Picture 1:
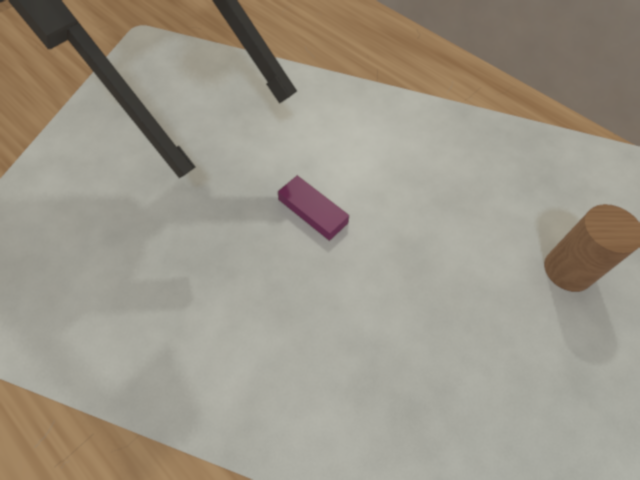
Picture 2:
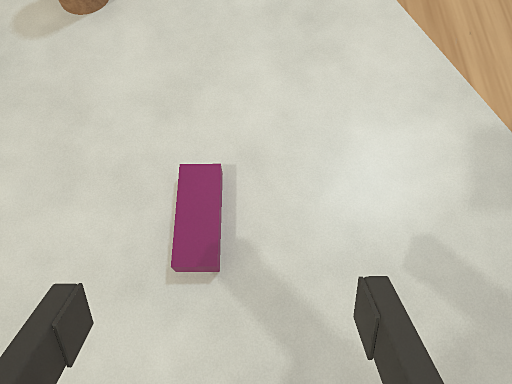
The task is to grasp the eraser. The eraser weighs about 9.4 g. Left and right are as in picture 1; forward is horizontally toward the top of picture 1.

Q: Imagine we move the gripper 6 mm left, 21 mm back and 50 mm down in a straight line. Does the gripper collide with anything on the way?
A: No
